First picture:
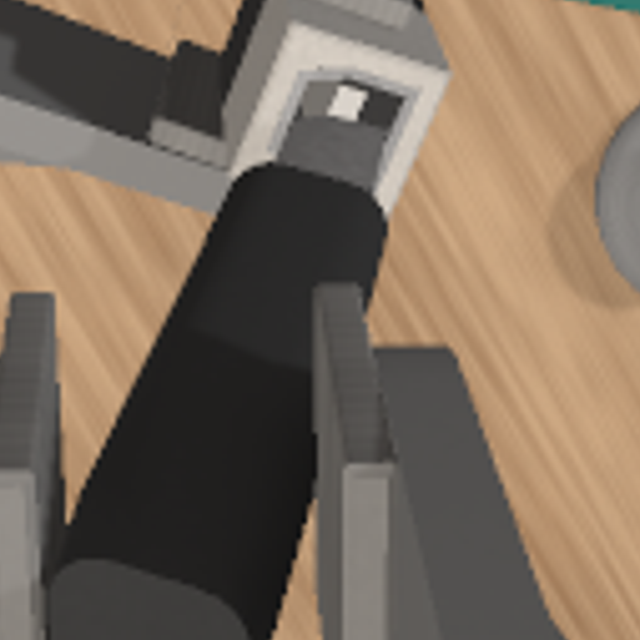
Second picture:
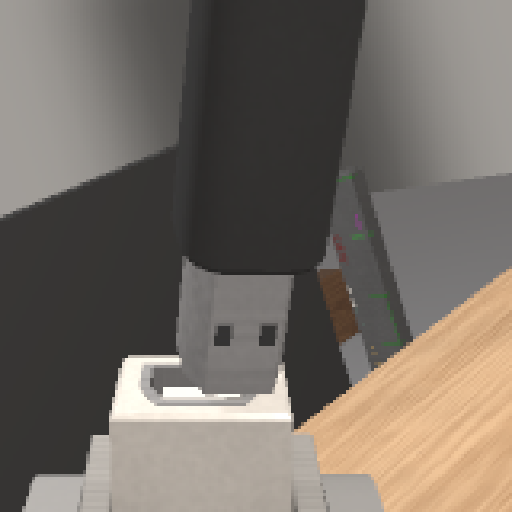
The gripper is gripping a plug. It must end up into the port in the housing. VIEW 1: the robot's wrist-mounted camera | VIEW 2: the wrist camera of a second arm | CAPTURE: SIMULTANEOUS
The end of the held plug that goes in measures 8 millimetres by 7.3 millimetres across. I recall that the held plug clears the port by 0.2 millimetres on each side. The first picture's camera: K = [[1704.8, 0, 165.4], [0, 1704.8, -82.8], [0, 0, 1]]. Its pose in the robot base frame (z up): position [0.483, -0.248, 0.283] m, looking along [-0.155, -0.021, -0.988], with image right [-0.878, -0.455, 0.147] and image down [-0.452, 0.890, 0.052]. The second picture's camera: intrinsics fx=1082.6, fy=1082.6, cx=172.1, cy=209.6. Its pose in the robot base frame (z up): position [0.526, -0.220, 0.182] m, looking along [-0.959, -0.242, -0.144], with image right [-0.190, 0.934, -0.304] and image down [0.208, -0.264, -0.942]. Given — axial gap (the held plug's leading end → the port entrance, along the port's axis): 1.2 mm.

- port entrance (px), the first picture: [340, 128]
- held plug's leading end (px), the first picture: [332, 161]
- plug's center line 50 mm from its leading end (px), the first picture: [163, 598]
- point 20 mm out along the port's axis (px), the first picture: [371, 256]
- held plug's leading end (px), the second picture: [229, 369]
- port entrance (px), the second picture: [201, 383]
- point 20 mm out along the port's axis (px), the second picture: [198, 141]
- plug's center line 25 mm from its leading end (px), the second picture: [265, 80]
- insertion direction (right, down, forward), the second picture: [0.02, 0.98, 0.21]
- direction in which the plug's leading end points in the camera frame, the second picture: [-0.08, 0.89, 0.45]
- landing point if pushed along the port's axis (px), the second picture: [229, 382]
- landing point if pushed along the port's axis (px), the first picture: [330, 154]

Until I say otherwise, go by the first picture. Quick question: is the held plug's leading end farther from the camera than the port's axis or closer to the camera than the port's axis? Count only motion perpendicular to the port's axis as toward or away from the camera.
farther

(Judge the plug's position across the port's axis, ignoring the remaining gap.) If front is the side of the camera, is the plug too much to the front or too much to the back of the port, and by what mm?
Too much to the back, 2.0 mm.

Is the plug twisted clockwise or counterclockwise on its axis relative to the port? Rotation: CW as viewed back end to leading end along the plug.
counterclockwise

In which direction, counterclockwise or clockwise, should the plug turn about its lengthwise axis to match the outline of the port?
clockwise

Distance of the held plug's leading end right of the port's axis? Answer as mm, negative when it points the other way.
-1.2

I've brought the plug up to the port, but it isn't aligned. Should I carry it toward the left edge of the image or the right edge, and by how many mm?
The right edge, 1.2 mm

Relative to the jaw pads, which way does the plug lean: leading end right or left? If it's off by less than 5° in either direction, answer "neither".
right

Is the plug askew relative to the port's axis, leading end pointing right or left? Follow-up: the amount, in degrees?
right, 15.3°
